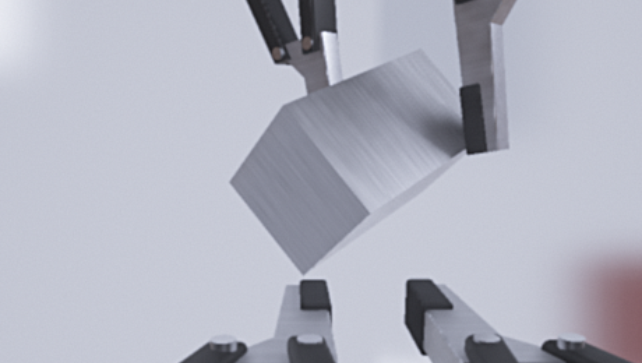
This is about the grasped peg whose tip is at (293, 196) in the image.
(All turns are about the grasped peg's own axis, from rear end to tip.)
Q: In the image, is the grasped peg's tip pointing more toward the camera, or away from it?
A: Toward
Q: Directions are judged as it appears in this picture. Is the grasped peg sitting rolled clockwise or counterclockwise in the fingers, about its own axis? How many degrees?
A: 29.7° counterclockwise
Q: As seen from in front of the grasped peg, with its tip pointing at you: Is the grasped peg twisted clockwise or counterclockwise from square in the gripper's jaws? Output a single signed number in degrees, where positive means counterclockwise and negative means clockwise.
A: 29.7
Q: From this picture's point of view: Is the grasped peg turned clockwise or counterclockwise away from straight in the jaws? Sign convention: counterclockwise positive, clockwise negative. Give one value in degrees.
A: 29.7
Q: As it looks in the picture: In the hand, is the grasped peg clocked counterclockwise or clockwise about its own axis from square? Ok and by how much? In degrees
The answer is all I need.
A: 29.7° counterclockwise
